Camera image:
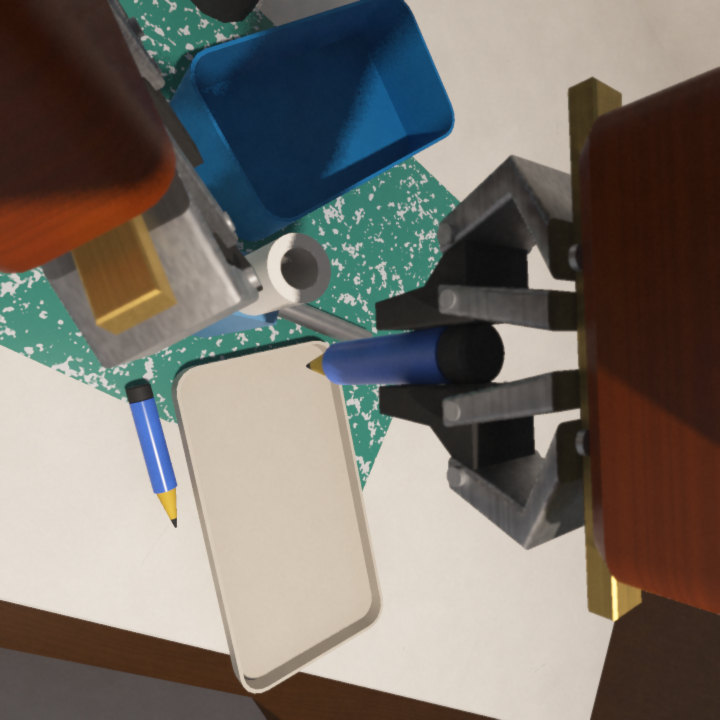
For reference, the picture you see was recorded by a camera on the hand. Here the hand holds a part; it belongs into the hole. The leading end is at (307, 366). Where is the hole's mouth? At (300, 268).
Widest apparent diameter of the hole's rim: 43 px
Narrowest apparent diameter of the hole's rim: 37 px
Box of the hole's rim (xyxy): [280, 247, 318, 289]
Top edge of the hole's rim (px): (296, 247)
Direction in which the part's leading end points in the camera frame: [-0.53, 0.04, 0.85]
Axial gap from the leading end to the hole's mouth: 2 mm
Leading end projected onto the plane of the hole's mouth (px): (305, 366)

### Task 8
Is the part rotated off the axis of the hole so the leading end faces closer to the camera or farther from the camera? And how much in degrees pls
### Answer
Farther, 1°

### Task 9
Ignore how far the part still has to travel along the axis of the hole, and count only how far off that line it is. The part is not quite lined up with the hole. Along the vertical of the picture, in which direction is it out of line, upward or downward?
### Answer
Downward
